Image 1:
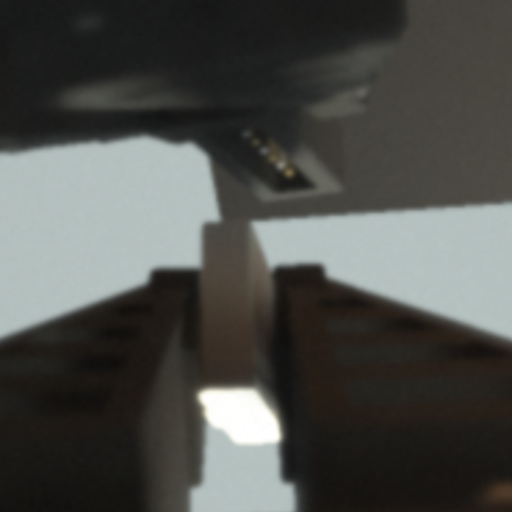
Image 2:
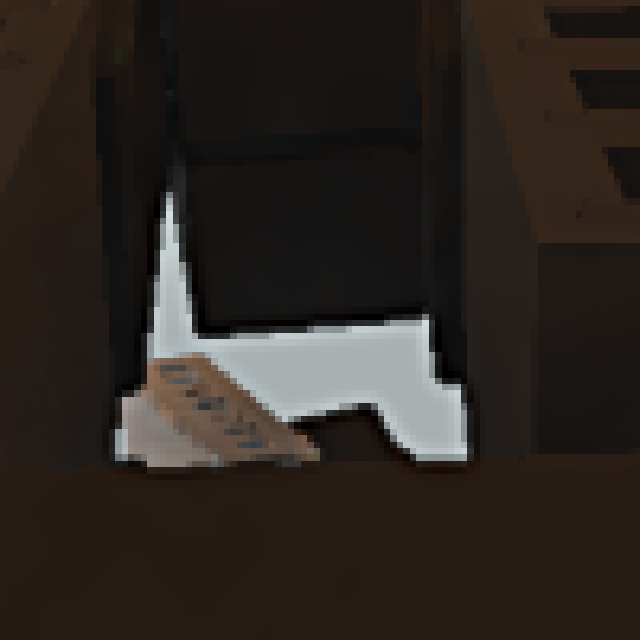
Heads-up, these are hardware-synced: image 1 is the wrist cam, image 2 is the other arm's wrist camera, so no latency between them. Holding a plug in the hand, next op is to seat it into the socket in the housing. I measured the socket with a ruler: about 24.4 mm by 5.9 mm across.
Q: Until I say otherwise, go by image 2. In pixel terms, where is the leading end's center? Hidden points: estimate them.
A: (211, 403)
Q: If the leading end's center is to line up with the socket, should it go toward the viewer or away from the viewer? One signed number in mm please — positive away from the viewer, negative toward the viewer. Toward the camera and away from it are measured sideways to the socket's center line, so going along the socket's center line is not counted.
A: -2.6
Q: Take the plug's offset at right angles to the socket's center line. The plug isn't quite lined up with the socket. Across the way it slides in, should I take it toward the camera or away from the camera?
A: toward
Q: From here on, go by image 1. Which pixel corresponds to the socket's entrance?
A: (265, 162)
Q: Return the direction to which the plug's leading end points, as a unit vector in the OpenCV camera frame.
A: [-0.02, -0.95, 0.31]
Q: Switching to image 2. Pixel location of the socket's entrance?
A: (282, 236)
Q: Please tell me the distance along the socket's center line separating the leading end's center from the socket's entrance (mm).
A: 10.4
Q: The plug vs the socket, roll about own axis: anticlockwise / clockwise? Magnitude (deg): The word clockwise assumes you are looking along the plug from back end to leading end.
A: 11° clockwise
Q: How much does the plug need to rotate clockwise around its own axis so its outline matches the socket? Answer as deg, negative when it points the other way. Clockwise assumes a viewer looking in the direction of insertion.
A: -11
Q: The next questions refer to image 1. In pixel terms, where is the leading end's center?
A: (243, 259)
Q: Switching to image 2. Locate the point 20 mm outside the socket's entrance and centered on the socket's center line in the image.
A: (299, 578)
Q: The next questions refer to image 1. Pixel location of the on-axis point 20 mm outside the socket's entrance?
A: (272, 332)
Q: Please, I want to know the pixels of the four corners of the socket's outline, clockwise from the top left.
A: (201, 132), (253, 124), (319, 188), (275, 194)
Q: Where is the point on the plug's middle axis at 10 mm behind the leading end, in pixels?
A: (244, 340)
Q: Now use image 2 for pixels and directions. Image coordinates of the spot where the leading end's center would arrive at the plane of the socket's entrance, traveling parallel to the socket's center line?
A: (201, 225)
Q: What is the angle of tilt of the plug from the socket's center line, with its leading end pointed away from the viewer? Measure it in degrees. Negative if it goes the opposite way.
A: +7
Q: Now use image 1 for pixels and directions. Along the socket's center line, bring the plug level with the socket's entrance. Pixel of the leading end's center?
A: (240, 174)
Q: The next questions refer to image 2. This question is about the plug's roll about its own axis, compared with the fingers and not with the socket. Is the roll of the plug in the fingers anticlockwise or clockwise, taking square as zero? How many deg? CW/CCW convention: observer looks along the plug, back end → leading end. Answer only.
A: 8° anticlockwise
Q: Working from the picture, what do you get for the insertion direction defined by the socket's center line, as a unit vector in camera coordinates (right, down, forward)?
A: [-0.03, -0.97, -0.26]
